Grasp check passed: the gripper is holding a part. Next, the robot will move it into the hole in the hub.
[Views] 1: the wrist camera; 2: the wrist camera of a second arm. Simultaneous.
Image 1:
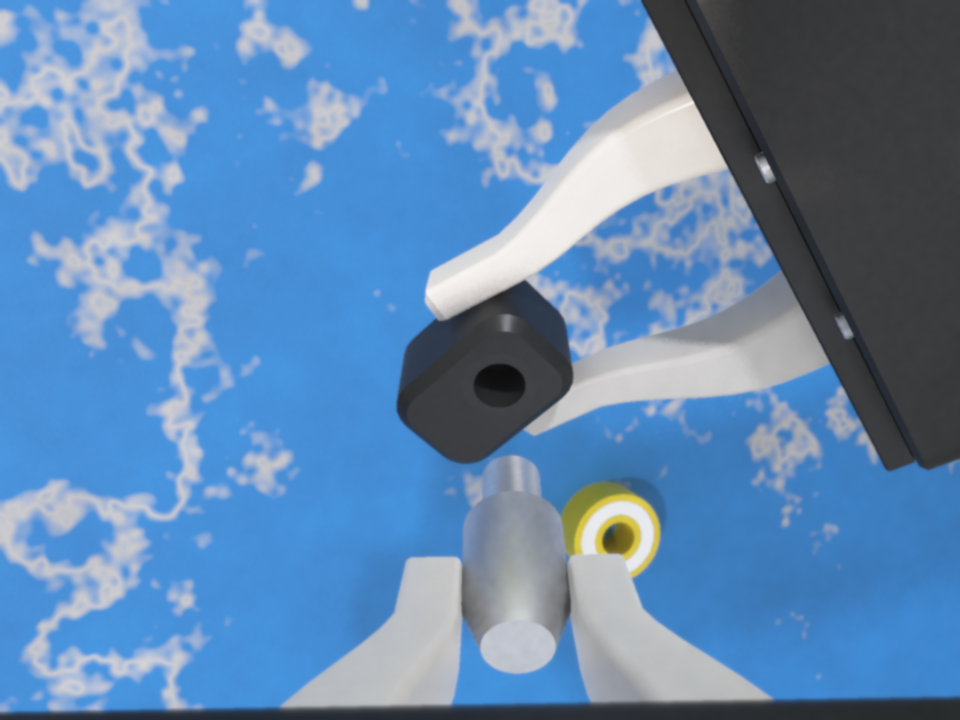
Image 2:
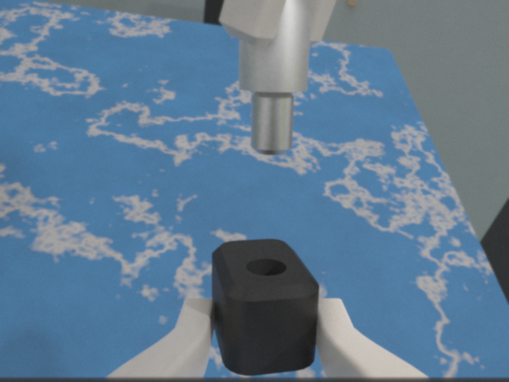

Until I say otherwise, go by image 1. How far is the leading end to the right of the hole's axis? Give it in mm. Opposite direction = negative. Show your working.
Leading end at (510, 473), hole at (499, 385)
Gap along the axis ≈ 29.1 mm
Pushed straight in, it lands at (507, 380)
Its miss has a component of 7.9 px to the right
Scale that way ≈ 5.24 px/mm
Offset = 7.9 / 5.24 = 1.5 mm
Final answer: 1.5
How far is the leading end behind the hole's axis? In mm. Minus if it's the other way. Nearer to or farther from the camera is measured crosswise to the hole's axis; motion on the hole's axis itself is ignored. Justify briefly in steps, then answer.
Image 1: leading end at (510, 473), hole at (499, 385)
Image 2: leading end at (271, 152), hole at (266, 267)
Let g be the gap along the axis, d the offset away from image 1's camera, and s the offset to the right in image 1
s ≈ 1.5 mm
In image 1 it looks 14.4 mm out along the axis: 0.53 g + 0.85 d - 0.01 s = 14.4
In image 2 it looks 25.8 mm out along the axis: 0.91 g + 0.2 d - 0.36 s = 25.8
Solving: g = 29.2 mm, d = -1.3 mm
Final answer: -1.3
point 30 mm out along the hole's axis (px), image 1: (501, 482)
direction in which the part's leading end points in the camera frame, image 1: [0.00, -0.50, 0.86]
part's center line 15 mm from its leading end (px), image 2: (273, 84)
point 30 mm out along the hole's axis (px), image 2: (270, 146)
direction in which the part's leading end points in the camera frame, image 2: [-0.02, 0.96, 0.28]
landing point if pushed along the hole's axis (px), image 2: (267, 270)
